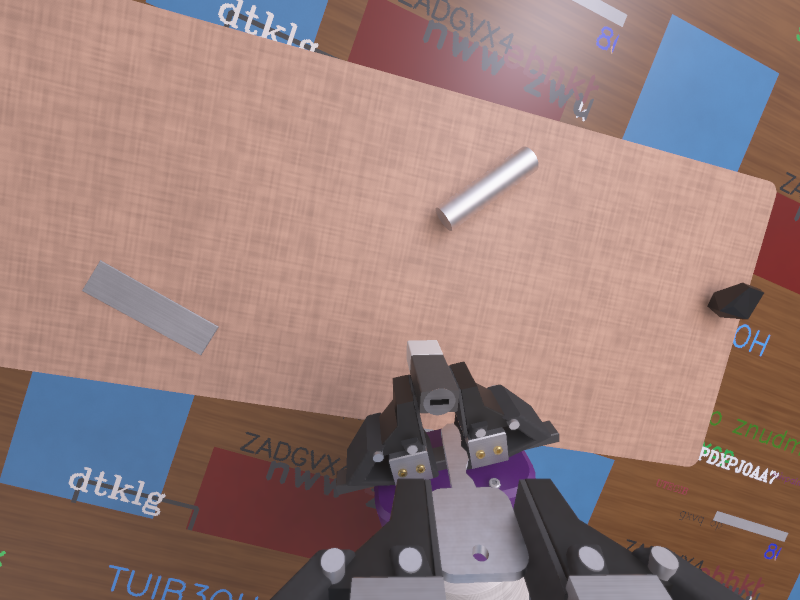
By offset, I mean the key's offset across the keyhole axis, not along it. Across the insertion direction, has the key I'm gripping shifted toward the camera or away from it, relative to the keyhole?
It has shifted toward the camera.
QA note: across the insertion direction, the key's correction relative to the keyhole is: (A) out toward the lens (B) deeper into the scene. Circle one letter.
B
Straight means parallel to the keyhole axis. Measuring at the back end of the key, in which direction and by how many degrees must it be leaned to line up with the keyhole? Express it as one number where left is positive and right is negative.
-5°
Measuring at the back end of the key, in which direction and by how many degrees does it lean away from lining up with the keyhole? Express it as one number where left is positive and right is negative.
+5°
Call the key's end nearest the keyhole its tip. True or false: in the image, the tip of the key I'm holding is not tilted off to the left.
True
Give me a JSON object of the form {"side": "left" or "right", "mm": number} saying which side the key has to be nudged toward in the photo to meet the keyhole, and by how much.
{"side": "left", "mm": 0.9}
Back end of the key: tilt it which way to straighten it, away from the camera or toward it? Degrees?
Away from the camera, 2°
